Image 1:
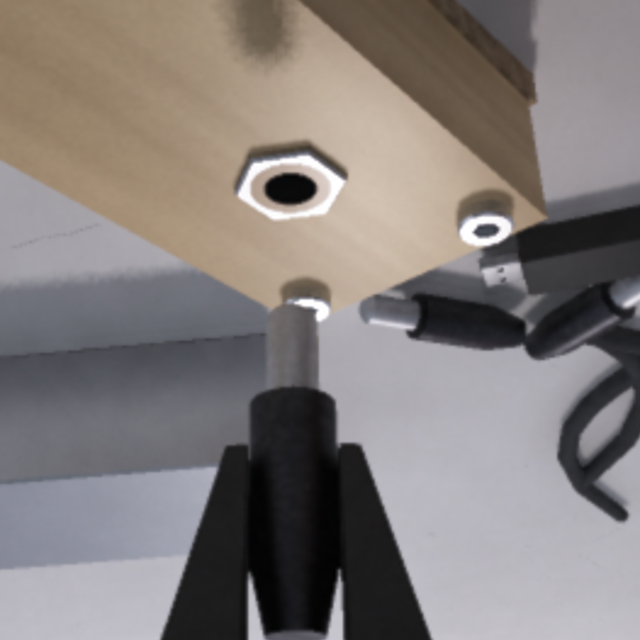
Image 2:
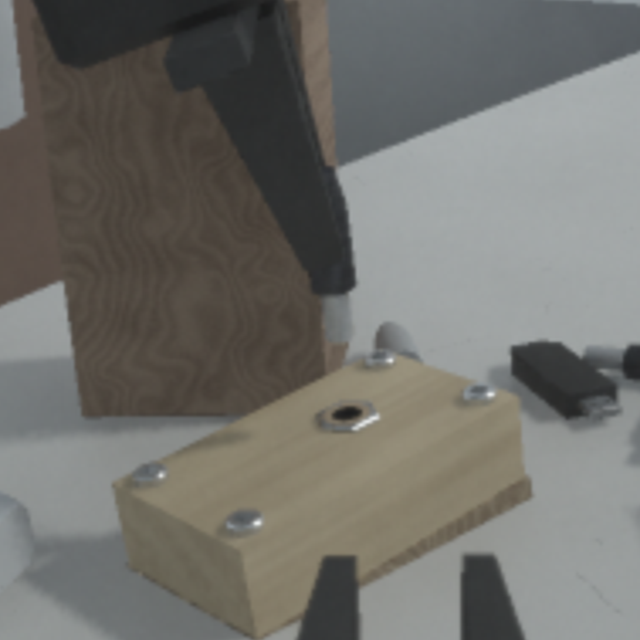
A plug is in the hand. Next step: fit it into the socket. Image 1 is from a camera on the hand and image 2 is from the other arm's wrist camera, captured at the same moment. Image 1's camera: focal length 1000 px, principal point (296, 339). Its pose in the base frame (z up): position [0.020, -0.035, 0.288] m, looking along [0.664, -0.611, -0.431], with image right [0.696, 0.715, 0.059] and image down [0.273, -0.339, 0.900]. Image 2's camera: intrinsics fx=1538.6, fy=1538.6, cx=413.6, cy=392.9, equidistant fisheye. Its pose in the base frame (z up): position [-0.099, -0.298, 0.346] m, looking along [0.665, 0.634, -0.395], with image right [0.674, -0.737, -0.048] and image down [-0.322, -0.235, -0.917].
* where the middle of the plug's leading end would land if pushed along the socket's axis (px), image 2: (350, 413)
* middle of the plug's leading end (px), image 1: (291, 311)
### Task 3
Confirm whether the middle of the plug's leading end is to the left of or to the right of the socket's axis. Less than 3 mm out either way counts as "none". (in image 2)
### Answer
none
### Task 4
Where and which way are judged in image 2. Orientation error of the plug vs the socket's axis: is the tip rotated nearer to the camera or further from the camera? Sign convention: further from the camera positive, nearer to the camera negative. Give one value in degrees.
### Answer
0.0
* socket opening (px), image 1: (290, 189)
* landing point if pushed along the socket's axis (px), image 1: (290, 192)
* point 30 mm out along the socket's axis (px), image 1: (293, 431)
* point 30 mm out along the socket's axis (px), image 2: (328, 271)
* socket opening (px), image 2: (347, 413)
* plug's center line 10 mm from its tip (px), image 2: (334, 291)
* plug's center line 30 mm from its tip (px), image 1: (295, 592)
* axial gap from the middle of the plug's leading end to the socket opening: 15.8 mm
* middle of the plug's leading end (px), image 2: (340, 340)
